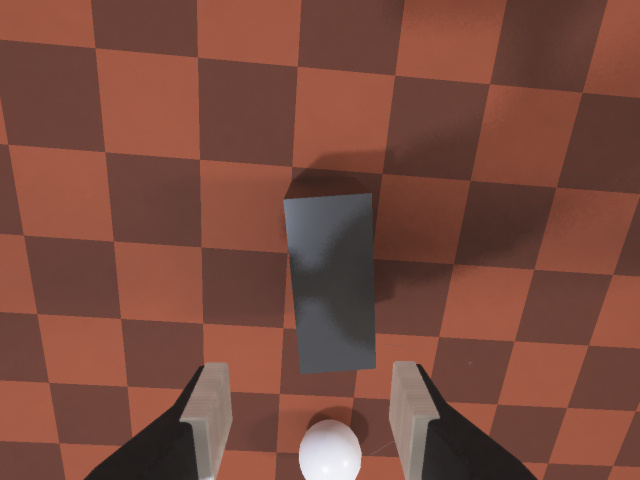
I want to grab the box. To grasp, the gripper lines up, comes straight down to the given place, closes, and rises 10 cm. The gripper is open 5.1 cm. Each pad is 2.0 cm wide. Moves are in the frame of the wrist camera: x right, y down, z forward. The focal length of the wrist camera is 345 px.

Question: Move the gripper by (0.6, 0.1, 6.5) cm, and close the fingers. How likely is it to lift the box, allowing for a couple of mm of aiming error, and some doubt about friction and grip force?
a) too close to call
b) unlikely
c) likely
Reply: c

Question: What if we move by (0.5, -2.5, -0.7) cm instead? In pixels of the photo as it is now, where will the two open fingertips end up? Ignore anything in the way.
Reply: (242, 320) and (413, 319)

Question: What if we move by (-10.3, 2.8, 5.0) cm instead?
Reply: (35, 405) and (147, 403)
